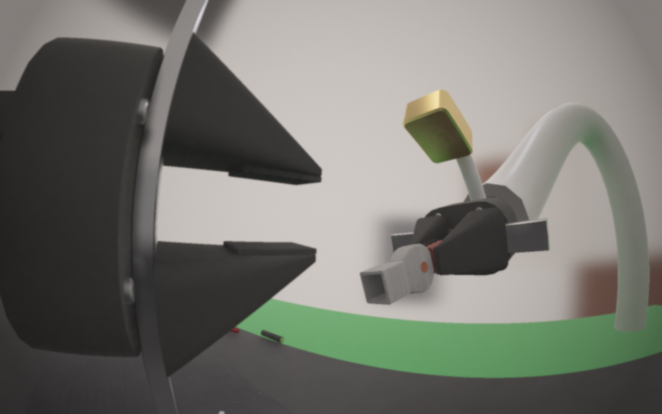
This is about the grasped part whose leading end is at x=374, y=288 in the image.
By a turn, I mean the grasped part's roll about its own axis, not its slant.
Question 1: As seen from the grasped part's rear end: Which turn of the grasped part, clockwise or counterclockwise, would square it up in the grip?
Counterclockwise

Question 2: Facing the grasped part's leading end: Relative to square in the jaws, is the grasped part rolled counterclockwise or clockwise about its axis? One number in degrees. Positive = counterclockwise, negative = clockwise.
6
